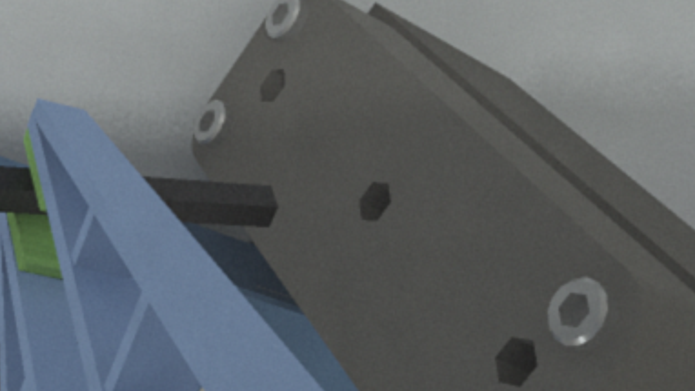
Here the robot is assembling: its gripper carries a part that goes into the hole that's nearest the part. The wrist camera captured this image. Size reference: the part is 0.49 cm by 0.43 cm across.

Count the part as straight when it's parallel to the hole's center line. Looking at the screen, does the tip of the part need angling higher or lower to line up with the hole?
Lower
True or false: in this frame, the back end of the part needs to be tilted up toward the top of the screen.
True
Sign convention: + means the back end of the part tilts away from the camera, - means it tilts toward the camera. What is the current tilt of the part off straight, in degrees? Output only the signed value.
-6
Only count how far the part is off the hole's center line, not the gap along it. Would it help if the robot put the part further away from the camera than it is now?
Yes
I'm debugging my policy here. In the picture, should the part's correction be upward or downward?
Upward
